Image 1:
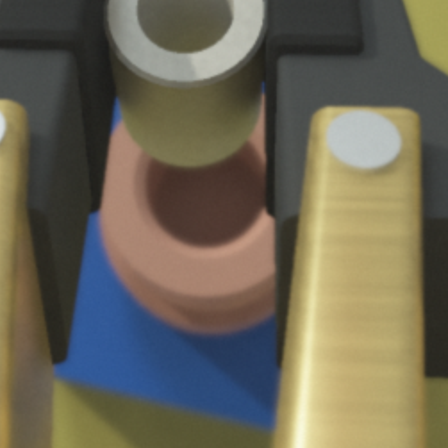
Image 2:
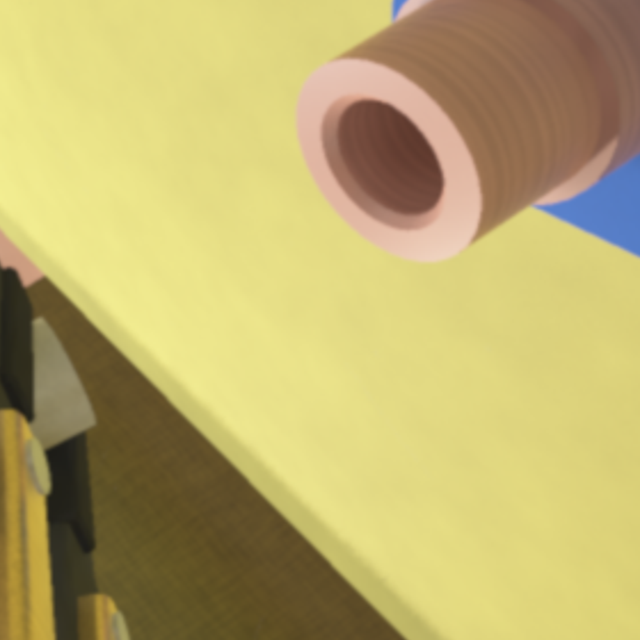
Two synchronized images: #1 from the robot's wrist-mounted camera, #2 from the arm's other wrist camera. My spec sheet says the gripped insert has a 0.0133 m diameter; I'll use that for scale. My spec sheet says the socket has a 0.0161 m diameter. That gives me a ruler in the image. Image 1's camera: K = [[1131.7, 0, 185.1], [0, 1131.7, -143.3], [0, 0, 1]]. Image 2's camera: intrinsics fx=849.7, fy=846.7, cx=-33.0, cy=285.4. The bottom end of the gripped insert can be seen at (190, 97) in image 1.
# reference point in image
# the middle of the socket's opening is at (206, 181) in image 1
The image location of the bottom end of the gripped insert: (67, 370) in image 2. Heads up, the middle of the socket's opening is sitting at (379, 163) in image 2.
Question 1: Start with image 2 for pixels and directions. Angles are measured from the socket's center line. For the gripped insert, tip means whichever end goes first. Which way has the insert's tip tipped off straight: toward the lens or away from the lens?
Toward the lens, by 6°.

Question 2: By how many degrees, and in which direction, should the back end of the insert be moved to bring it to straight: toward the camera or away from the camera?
6°, toward the camera

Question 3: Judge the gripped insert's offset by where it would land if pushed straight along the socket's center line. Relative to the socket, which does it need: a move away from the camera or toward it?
away

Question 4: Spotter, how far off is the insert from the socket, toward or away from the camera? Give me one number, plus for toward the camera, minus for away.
+1 mm

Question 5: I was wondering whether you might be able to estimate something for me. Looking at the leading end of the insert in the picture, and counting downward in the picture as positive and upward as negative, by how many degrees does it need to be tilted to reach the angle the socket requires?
-6°
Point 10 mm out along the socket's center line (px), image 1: (203, 165)
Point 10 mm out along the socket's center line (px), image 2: (315, 203)
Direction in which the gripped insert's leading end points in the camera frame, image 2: [0.90, -0.44, 0.04]
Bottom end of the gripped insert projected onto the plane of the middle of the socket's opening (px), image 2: (390, 167)
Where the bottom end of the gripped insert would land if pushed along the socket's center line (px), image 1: (206, 195)

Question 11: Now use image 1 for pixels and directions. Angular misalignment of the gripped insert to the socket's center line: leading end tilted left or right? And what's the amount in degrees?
Left, 1 deg

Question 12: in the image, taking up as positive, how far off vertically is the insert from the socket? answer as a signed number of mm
-2 mm

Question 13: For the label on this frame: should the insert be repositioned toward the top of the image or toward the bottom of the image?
Top
